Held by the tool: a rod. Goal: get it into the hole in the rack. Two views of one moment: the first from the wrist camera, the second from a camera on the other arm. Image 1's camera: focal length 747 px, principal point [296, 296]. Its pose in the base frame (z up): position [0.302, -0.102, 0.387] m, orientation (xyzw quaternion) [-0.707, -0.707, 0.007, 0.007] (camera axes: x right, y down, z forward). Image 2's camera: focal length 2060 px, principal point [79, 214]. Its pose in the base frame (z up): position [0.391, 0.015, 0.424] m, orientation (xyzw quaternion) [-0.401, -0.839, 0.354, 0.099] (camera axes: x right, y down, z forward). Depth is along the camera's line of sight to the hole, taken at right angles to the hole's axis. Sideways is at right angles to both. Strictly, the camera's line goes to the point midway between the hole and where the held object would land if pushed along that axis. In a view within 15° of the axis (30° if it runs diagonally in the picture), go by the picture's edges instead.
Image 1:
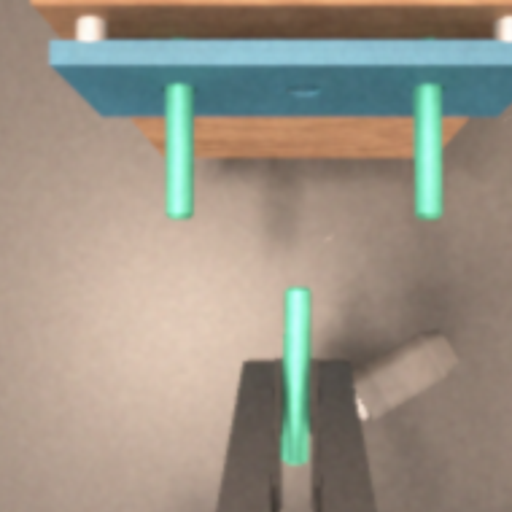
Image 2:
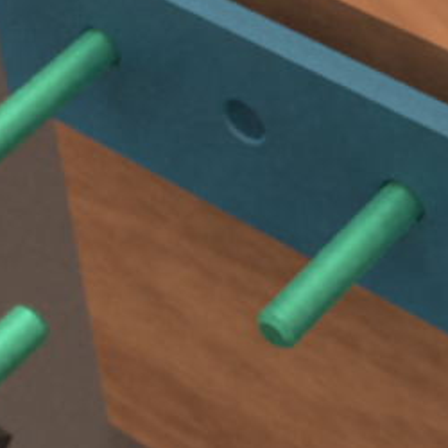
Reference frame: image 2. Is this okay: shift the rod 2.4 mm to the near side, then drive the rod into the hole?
Yes. It's already straight, so go ahead.
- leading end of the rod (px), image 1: [298, 287]
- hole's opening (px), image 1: [304, 90]
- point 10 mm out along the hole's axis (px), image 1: [304, 144]
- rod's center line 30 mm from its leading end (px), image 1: [295, 449]
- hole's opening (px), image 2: [242, 121]
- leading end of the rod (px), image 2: [35, 319]
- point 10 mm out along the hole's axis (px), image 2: [189, 172]
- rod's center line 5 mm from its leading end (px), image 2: [4, 348]
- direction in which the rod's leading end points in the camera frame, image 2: [0.67, -0.61, 0.42]
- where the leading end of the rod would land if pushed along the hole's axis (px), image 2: [236, 130]
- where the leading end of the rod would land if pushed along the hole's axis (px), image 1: [298, 93]

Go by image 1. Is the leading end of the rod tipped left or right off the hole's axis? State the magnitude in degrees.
right, 1°
